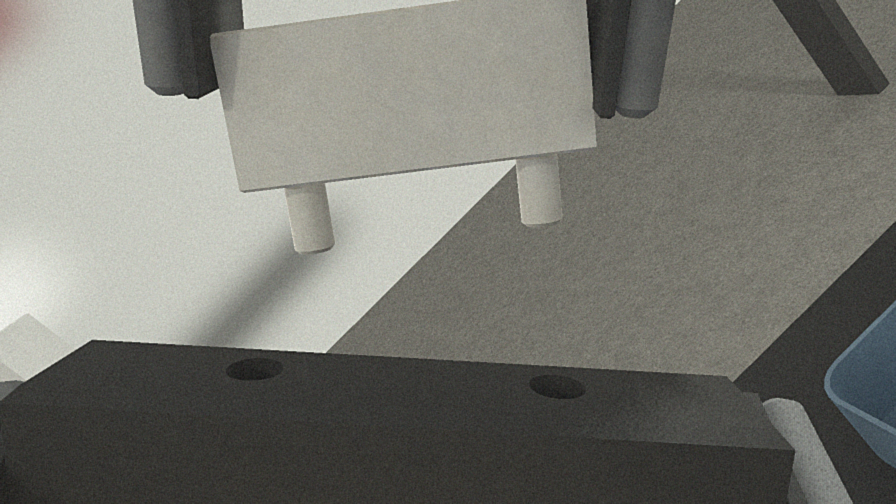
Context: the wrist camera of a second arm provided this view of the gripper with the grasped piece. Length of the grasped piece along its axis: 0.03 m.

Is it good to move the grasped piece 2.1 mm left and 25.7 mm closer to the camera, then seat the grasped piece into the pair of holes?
Not yet. Swing the grasped piece's rear end 10° right, pivoting on its leading end. Then make that move, and guide it straight in.
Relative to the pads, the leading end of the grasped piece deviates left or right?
Right
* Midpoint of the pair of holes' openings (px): (405, 377)
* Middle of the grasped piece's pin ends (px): (428, 237)
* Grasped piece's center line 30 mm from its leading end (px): (398, 16)
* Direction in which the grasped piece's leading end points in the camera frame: [0.12, 0.97, 0.23]
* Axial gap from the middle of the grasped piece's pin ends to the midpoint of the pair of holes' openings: 10.2 mm
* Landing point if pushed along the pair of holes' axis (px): (425, 305)
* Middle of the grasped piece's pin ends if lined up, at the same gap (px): (408, 286)
